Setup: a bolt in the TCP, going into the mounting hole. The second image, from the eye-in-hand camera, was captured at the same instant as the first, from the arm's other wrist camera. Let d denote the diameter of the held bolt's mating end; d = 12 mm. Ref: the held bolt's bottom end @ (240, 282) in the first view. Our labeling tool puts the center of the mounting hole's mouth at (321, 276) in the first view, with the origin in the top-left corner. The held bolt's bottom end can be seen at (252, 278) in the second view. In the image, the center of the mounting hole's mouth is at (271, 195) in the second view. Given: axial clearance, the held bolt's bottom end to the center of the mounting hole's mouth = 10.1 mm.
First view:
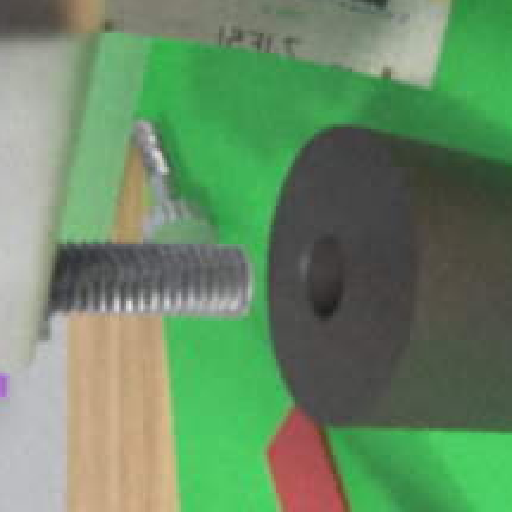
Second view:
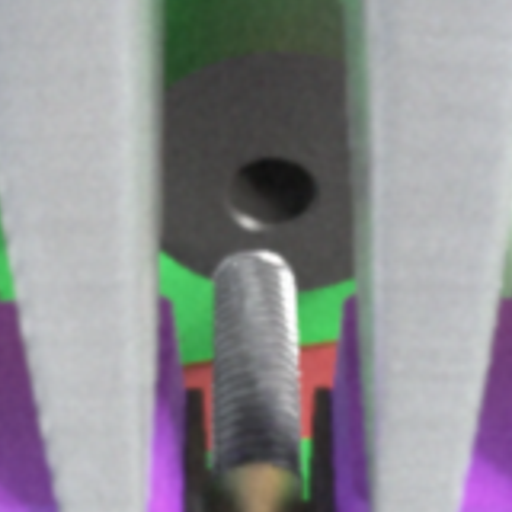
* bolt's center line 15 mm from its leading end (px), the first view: (150, 279)
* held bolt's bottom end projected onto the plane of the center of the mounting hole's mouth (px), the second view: (252, 234)

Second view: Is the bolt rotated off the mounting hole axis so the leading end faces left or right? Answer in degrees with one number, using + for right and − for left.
-1
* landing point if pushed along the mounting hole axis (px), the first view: (296, 286)

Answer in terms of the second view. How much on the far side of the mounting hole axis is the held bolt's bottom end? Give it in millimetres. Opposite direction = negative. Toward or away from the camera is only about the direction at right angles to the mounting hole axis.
8

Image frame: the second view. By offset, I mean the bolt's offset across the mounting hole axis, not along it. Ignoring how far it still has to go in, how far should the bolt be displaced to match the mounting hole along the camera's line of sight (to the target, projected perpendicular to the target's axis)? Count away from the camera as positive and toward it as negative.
-8 mm
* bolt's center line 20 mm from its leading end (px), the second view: (255, 380)

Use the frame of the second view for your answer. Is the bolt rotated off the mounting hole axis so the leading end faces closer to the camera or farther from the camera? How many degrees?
1° closer
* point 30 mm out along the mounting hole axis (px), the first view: (134, 262)
